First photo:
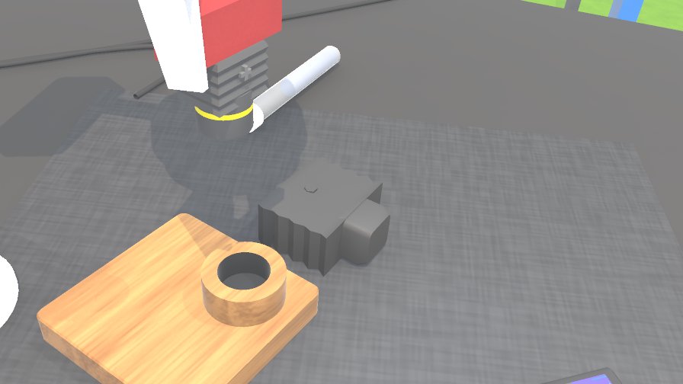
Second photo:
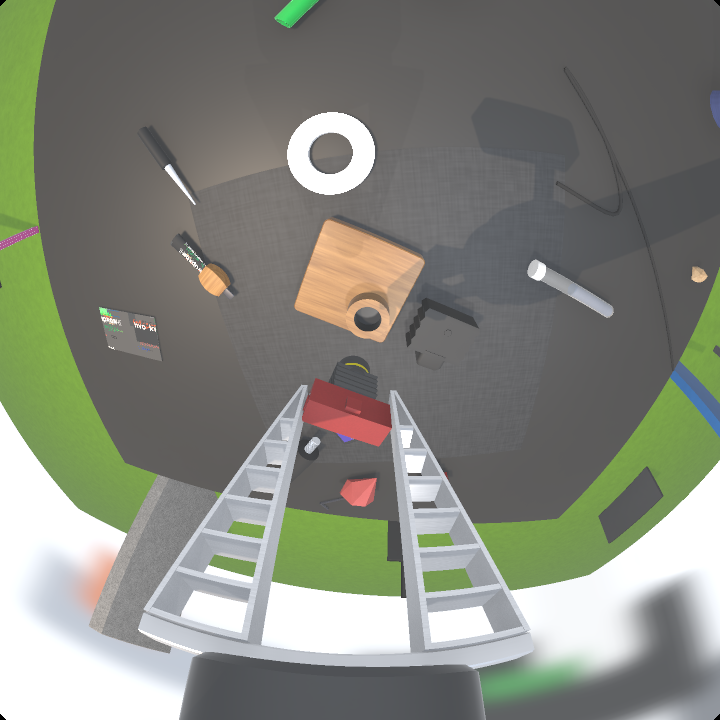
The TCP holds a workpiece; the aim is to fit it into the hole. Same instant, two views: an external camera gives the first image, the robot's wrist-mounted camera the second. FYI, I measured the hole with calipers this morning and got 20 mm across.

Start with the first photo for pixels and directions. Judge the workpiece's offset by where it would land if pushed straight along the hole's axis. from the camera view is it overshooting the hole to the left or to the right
to the left
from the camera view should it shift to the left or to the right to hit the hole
to the right
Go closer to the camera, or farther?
Farther.
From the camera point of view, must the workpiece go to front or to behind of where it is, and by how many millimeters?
To behind, 3.1 mm
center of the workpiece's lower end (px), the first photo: (225, 125)
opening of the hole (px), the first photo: (244, 270)
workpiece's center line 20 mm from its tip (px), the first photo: (222, 67)
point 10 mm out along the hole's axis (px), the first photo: (243, 251)
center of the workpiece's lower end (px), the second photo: (353, 368)
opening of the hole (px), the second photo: (367, 319)
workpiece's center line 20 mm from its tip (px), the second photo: (350, 392)
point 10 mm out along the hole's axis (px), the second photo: (367, 325)
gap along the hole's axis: 66.5 mm
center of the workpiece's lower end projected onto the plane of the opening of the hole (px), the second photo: (361, 315)
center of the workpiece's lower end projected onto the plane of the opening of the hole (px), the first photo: (231, 277)
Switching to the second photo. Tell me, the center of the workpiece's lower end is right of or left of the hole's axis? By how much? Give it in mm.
4.8 mm left
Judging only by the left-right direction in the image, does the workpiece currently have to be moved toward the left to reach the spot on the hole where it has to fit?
No
